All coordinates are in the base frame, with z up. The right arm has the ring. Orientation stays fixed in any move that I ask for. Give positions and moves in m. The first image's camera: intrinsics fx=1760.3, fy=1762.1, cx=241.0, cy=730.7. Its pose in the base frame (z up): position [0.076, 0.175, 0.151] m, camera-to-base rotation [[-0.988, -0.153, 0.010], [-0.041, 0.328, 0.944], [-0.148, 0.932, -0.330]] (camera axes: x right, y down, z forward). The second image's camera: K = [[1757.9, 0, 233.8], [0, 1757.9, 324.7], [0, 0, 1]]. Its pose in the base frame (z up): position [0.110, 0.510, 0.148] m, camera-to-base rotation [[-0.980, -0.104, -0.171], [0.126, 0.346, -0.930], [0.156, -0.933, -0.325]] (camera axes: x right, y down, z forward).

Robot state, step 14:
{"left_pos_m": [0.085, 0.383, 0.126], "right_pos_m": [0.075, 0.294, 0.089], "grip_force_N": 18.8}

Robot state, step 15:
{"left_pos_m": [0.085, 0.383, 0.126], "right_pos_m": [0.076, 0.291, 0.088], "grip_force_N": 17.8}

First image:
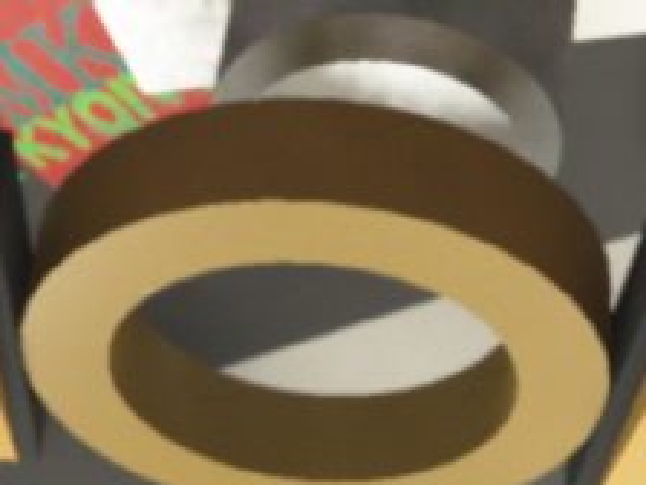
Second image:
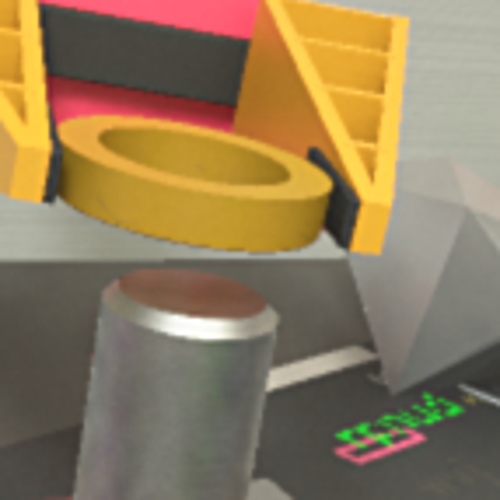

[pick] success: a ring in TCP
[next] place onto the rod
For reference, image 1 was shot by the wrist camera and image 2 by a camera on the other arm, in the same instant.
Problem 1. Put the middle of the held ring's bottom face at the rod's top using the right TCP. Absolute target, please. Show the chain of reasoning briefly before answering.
Now at [0.076, 0.291, 0.088]
Move by [-0.003, 0.002, -0.012]
x: 0.076 - 0.003 = 0.073
y: 0.291 + 0.002 = 0.293
z: 0.088 - 0.012 = 0.076
=> [0.073, 0.293, 0.076]

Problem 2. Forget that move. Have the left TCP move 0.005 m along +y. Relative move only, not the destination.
[0.000, 0.005, 0.000]
